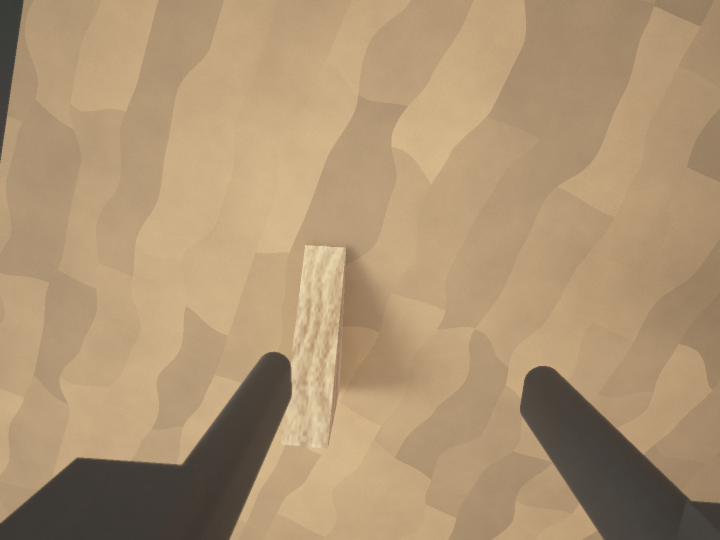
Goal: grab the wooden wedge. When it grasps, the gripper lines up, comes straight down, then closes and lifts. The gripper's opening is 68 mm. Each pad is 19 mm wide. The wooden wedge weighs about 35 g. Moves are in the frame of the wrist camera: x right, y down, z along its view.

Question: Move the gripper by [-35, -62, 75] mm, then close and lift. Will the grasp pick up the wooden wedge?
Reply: No
